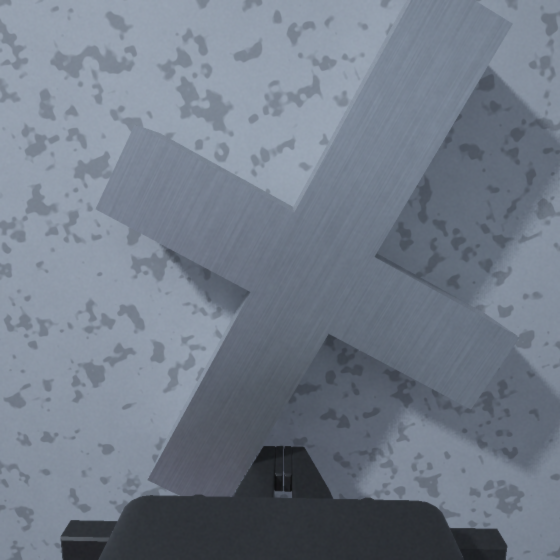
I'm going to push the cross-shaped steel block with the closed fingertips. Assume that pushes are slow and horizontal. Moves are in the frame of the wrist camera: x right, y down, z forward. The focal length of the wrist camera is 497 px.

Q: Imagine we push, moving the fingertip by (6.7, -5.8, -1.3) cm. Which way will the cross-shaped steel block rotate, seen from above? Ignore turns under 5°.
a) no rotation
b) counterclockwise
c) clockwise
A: b

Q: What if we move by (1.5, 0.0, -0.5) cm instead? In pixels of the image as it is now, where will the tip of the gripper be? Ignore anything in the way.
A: (334, 460)

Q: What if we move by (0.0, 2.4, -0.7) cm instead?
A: (284, 545)
